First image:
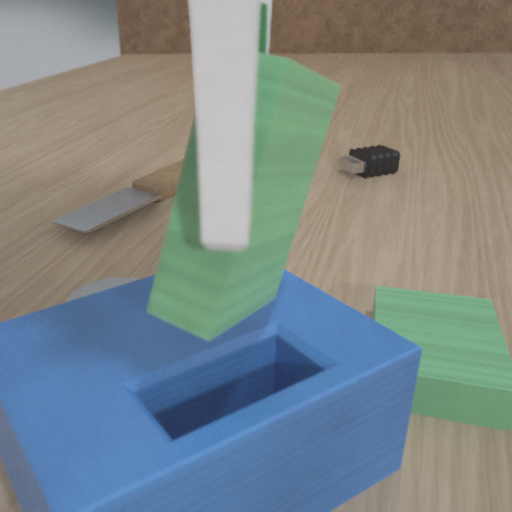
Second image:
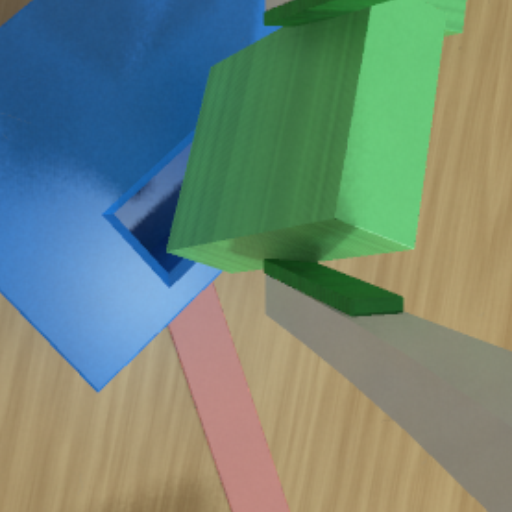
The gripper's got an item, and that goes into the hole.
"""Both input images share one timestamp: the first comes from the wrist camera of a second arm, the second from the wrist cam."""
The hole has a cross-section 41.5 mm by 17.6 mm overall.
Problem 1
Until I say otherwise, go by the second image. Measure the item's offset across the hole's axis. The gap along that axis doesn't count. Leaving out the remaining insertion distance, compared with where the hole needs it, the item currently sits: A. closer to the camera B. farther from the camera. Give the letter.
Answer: A
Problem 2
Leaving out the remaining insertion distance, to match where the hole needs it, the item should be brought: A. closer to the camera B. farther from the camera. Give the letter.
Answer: B
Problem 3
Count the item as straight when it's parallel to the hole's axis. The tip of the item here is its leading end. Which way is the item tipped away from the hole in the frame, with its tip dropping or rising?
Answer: dropping
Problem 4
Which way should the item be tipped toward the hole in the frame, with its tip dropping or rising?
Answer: rising
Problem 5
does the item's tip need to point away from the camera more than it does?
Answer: yes
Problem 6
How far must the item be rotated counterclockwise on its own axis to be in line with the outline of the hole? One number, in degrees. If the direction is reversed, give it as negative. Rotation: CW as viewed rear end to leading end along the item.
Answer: -29
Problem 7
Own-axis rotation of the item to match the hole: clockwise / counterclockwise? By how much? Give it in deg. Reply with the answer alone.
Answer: 29° clockwise
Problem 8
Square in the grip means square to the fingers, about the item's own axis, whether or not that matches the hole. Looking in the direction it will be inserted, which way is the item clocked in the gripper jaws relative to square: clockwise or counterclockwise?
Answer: Clockwise
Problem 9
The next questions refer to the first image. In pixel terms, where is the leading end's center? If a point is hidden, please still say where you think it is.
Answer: (217, 304)
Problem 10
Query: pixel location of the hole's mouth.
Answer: (230, 373)
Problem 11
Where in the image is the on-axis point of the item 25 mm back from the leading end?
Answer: (247, 197)
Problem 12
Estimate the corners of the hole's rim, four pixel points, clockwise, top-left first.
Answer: (132, 385), (276, 327), (326, 363), (172, 433)
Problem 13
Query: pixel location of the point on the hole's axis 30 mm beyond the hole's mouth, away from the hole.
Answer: (231, 256)
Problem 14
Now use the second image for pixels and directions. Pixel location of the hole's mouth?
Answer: (214, 178)
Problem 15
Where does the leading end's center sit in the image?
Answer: (220, 167)
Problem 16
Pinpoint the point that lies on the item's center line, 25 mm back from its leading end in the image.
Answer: (292, 143)
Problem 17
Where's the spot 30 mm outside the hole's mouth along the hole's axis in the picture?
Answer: (258, 187)
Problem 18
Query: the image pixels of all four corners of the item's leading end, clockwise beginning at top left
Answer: (210, 67), (269, 93), (230, 273), (165, 251)
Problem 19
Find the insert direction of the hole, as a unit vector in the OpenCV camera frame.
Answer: [-0.29, 0.00, 0.96]
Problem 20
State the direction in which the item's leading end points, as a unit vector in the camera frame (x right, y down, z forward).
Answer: [-0.50, 0.21, 0.84]
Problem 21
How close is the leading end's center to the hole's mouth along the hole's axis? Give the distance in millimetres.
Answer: 16.4 mm
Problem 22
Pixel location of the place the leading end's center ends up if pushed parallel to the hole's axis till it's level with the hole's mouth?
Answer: (199, 164)
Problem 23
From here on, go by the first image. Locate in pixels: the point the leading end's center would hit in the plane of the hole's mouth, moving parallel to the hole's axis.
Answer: (217, 364)
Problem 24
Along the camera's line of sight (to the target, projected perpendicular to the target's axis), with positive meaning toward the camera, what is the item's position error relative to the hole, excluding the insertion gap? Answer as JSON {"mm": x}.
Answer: {"mm": -3.3}
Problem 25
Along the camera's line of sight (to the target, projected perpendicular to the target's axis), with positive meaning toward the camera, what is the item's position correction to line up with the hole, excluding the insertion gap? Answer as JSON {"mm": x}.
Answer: {"mm": 3.3}
